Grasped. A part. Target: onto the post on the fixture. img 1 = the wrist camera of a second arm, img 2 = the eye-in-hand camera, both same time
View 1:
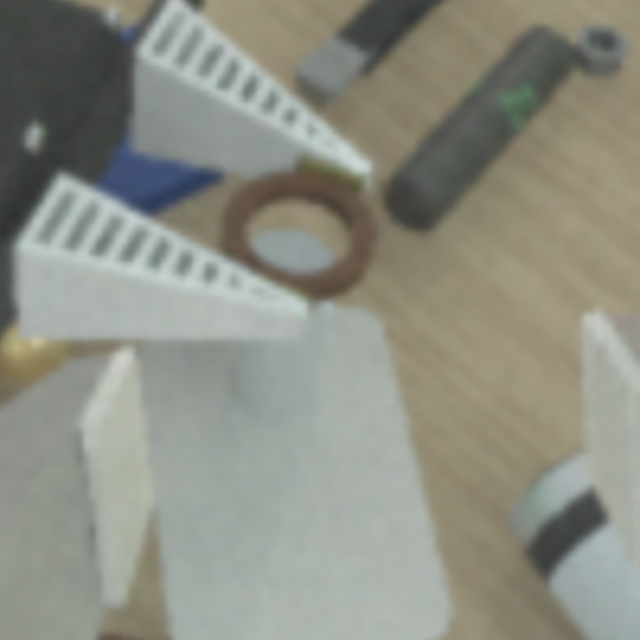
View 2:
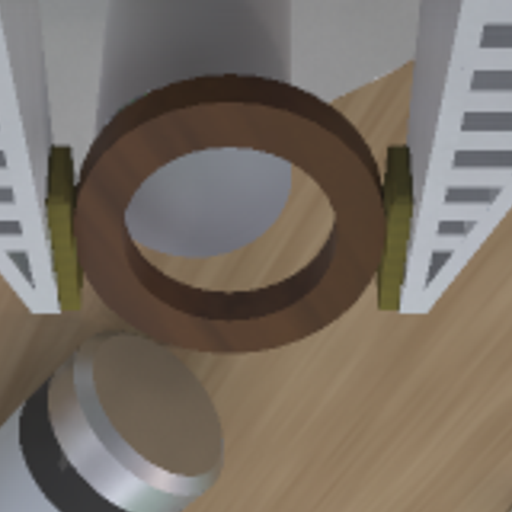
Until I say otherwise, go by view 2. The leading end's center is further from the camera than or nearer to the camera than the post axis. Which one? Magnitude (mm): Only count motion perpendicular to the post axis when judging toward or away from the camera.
0.6 mm further
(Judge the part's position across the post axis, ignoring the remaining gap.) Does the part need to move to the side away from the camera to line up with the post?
No
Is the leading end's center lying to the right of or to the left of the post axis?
right
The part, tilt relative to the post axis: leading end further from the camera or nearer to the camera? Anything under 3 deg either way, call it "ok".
ok
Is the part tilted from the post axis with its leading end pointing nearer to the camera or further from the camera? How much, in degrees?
2 deg nearer
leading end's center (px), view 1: (297, 242)
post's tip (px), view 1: (285, 268)
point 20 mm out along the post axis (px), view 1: (290, 203)
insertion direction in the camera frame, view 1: [-0.03, 0.58, 0.81]
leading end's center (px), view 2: (229, 210)
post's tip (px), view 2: (191, 175)
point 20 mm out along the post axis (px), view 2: (185, 314)
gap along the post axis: 4.2 mm
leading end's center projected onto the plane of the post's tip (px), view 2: (230, 183)
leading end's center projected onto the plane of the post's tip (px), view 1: (295, 255)
